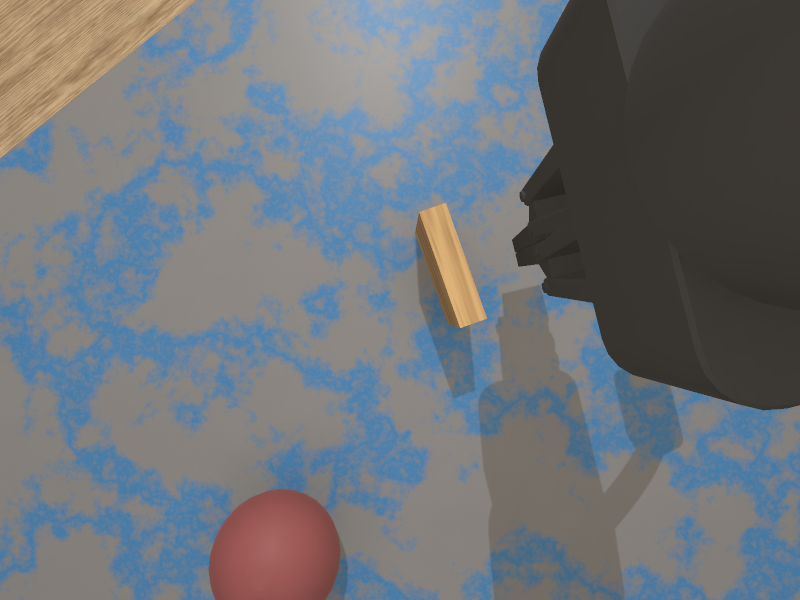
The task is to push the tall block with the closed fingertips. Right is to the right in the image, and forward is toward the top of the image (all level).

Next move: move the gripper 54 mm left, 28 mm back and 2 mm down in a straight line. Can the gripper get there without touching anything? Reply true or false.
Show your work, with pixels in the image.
Path of the gripper's tip: (536, 247) to (432, 301)
Height above the table: 40 mm to 37 mm
After 28 mm, a finger hits the tall block at (477, 296).
Answer: false
